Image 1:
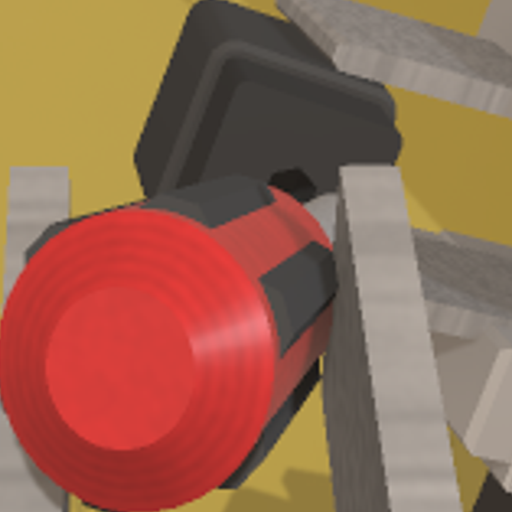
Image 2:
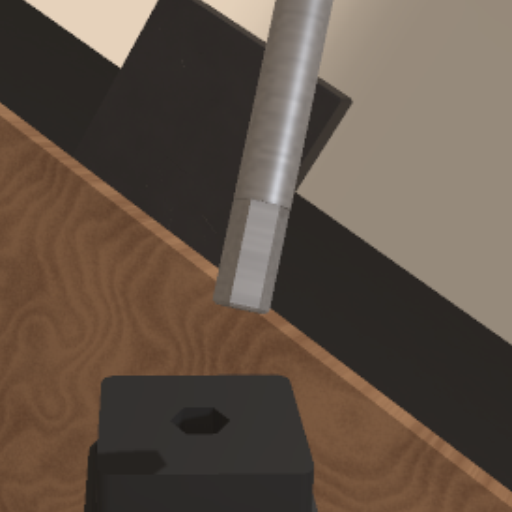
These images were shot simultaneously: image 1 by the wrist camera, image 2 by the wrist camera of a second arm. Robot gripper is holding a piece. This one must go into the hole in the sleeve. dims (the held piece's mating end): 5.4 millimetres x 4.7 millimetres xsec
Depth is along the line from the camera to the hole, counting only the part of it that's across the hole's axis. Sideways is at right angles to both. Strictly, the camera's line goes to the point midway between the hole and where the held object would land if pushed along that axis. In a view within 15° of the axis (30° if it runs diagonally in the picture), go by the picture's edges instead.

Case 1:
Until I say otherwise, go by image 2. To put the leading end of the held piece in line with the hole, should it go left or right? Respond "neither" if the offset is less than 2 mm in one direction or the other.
left
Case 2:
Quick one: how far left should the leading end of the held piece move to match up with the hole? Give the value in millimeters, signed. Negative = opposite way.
3.6
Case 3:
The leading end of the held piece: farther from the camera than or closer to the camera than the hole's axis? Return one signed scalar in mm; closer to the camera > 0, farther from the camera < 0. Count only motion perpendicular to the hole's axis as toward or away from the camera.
1.1
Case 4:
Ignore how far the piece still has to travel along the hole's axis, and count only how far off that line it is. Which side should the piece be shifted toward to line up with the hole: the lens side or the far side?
the far side
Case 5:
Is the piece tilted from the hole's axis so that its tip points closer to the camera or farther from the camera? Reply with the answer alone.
closer
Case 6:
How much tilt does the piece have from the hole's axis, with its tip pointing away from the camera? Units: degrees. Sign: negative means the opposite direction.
-25
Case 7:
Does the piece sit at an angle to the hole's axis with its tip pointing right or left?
left
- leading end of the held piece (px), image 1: (341, 218)
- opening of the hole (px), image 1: (289, 193)
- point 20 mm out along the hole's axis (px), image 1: (333, 282)
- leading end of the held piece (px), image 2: (240, 309)
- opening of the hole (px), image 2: (200, 420)
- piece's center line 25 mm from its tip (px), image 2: (293, 51)
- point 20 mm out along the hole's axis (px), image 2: (202, 228)
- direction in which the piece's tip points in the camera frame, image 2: [-0.21, 0.97, -0.10]
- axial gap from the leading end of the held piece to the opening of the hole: 12.5 mm
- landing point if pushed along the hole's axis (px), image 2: (237, 427)
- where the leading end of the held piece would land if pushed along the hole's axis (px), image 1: (313, 166)
